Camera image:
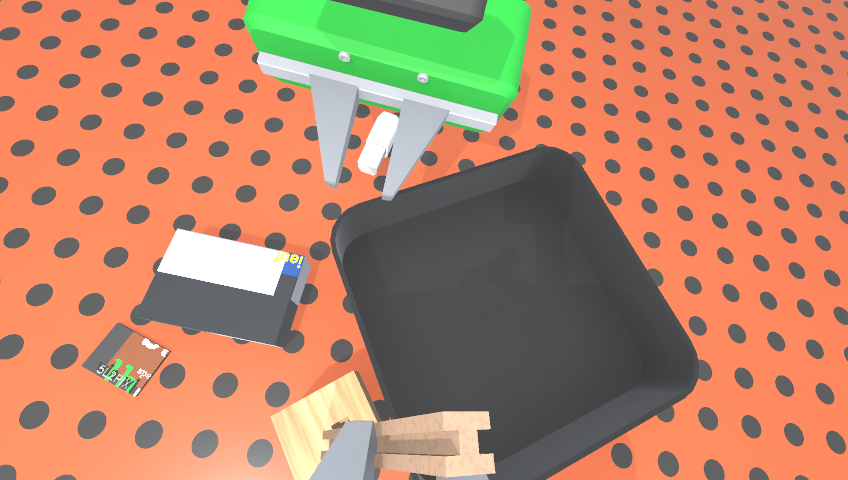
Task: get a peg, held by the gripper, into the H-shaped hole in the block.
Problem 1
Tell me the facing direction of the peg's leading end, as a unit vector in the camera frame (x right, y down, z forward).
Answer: [-0.43, 0.45, 0.78]

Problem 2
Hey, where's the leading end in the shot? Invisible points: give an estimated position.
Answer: [334, 444]

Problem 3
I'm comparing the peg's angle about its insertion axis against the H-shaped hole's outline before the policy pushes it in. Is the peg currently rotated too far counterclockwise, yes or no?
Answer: No.

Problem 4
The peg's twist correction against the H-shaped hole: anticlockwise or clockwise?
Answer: The twist correction is anticlockwise.

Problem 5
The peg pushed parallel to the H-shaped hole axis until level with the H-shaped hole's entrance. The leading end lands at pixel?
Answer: [347, 424]

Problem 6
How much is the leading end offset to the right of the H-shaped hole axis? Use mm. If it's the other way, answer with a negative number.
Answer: 1

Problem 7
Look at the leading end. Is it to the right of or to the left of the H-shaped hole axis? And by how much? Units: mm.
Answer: Right, 1 mm

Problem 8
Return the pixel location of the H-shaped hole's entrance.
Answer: [343, 429]

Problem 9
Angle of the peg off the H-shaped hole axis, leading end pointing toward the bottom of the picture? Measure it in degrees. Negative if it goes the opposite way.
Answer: 8

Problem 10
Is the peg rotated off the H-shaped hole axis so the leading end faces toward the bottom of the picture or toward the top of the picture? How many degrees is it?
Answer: Down, 8 degrees

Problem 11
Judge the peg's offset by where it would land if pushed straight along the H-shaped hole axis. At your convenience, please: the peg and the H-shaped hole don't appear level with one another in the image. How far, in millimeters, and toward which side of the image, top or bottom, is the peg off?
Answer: Toward the top, 2 mm
